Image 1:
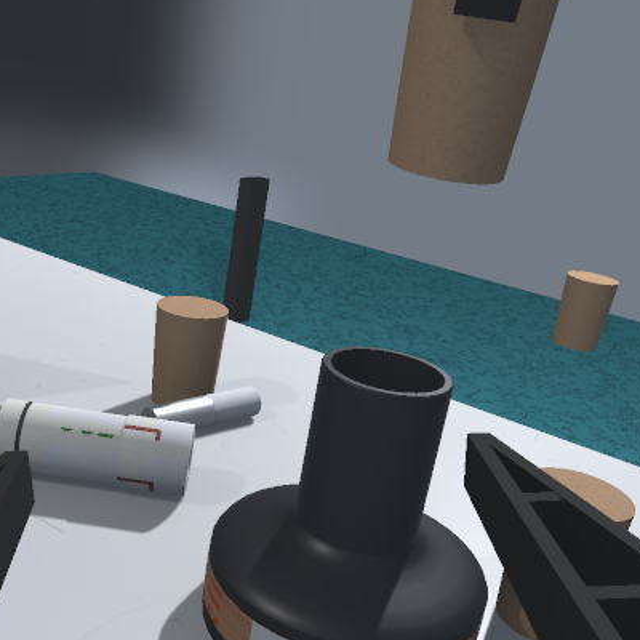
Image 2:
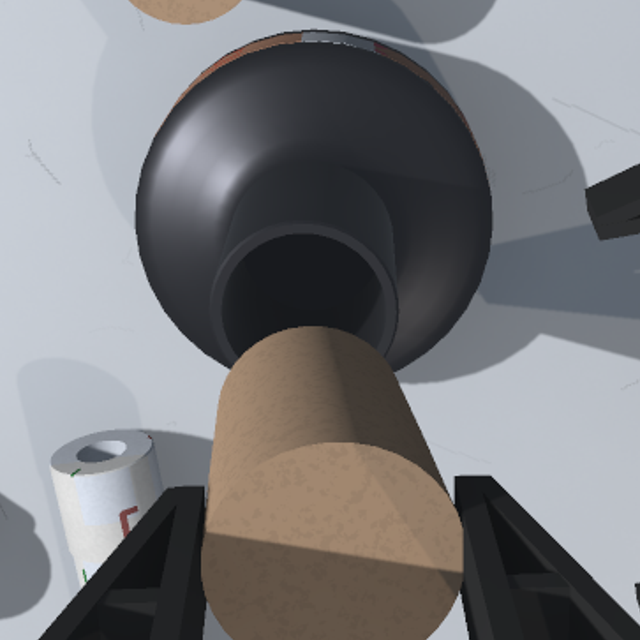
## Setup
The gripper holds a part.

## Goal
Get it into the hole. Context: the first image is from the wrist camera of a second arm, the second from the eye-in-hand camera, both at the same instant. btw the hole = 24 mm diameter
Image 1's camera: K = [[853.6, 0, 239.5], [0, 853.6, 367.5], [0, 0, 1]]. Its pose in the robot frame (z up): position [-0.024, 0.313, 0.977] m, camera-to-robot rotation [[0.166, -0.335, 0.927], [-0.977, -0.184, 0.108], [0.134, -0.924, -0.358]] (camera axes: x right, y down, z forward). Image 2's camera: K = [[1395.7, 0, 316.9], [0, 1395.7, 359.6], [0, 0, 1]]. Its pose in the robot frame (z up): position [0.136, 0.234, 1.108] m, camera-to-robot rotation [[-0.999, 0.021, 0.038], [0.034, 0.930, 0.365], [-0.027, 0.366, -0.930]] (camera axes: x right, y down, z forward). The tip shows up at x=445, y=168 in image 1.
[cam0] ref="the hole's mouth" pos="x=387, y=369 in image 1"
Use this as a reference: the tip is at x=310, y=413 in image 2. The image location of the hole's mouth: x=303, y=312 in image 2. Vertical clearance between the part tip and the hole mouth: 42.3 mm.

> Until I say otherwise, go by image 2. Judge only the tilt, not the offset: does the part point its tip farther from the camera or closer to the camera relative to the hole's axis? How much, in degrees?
1.0° farther
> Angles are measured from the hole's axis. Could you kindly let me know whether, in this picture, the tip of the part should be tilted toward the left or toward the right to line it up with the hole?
The tip should be tilted toward the right.
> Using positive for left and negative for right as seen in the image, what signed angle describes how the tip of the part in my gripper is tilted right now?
5.3°
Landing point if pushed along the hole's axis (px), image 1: x=399, y=376
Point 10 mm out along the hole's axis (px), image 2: x=301, y=337
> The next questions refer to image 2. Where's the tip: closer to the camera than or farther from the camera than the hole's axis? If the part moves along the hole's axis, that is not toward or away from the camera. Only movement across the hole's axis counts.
Closer
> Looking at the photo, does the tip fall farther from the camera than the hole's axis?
No
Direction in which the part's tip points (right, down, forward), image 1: [-0.12, 0.89, 0.44]
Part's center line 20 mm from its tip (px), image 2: x=322, y=490
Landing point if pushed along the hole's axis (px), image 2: x=319, y=295
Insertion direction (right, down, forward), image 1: [-0.13, 0.92, 0.36]
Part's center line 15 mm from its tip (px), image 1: x=464, y=85
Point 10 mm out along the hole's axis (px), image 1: x=397, y=324
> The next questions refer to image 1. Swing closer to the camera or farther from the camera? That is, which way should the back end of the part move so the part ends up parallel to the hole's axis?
Farther
